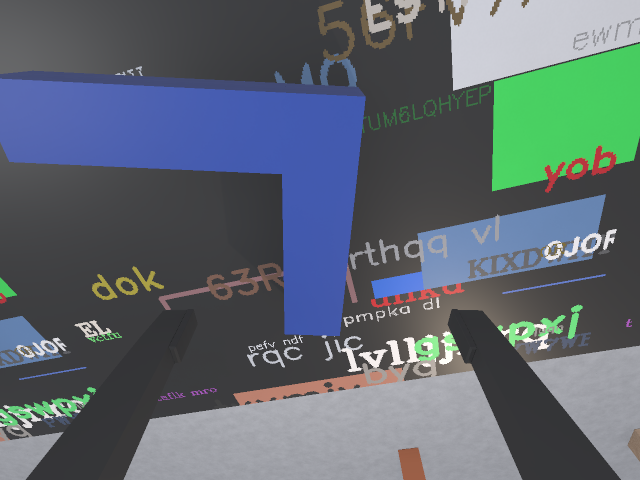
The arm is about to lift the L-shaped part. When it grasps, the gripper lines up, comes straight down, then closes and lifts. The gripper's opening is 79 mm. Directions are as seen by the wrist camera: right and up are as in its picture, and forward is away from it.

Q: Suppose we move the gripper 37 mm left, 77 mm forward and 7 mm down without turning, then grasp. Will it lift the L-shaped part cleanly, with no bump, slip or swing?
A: No
